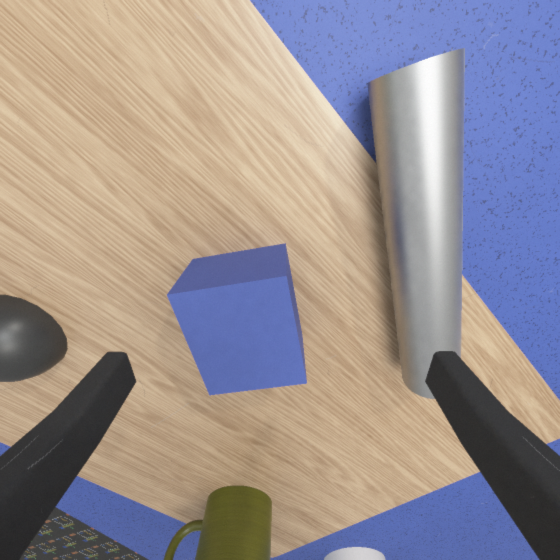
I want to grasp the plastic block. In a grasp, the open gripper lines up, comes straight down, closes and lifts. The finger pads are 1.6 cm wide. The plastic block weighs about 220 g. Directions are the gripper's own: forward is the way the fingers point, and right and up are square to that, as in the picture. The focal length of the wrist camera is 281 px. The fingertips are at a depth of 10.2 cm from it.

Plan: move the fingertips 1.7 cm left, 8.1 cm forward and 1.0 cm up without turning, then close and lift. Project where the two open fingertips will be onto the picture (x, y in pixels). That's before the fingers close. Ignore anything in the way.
[163, 257] and [342, 255]

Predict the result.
It slips out as the fingers close.

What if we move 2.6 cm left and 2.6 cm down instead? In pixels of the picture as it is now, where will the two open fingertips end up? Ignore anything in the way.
[85, 414] and [350, 415]

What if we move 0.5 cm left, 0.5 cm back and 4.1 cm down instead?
[139, 449] and [398, 450]

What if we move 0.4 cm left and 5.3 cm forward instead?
[173, 294] and [375, 293]

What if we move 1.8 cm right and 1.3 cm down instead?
[186, 393] and [468, 394]

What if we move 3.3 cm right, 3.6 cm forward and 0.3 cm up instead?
[235, 306] and [464, 305]

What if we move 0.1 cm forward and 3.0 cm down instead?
[150, 419] and [411, 420]

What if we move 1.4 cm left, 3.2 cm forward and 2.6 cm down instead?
[148, 359] and [360, 359]
